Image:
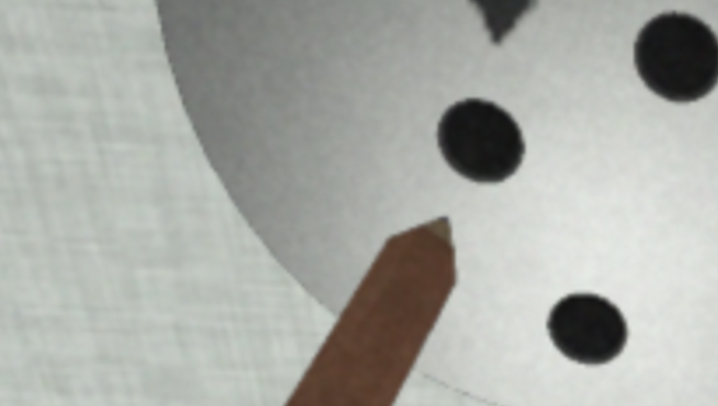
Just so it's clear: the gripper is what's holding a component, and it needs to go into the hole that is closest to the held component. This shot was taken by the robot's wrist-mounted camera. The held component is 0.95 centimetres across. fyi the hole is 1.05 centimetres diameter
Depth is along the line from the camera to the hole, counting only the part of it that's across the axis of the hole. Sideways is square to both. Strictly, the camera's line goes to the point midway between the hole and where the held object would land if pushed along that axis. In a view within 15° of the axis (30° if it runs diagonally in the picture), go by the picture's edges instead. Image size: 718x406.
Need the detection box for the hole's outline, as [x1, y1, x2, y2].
[443, 104, 518, 178]
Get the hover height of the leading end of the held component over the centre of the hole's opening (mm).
25.5
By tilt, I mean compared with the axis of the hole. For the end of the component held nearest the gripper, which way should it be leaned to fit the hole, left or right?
right
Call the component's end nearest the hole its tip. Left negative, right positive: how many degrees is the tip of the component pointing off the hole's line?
2.3°
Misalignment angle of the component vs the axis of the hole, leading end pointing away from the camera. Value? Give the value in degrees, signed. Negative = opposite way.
+0.5
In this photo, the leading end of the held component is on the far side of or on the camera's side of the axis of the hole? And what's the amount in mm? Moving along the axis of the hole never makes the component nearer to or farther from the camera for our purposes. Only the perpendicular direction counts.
0.3 mm to the camera's side
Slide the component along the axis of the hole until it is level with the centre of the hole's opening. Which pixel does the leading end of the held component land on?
[481, 139]
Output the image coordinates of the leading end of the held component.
[446, 219]
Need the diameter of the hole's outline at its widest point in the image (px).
81
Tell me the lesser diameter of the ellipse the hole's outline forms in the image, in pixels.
68
